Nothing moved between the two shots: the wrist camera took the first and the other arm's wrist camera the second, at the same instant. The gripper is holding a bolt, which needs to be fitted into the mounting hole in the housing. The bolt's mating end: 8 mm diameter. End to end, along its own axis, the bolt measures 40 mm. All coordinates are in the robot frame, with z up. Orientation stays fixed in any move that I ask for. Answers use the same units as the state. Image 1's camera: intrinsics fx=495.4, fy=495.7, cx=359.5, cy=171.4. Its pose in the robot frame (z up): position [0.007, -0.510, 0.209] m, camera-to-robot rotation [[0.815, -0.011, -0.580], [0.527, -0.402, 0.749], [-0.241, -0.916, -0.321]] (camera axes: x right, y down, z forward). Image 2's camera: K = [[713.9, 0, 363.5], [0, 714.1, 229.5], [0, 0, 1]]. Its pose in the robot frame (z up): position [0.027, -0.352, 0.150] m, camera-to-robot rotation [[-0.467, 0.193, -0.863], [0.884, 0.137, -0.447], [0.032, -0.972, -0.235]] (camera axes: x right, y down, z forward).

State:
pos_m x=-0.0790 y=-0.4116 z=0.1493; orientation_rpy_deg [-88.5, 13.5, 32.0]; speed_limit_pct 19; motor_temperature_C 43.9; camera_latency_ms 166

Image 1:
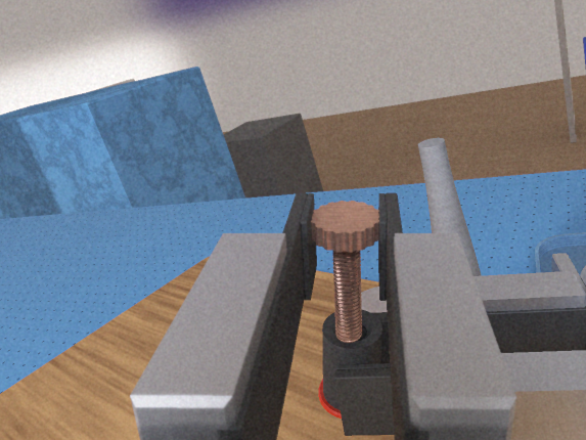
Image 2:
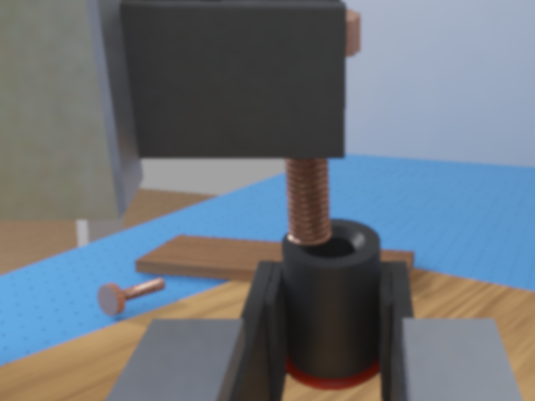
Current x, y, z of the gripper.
x=-0.0790 y=-0.4116 z=0.1493
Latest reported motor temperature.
43.9 C
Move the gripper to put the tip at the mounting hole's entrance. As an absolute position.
x=-0.0805 y=-0.4078 z=0.1485
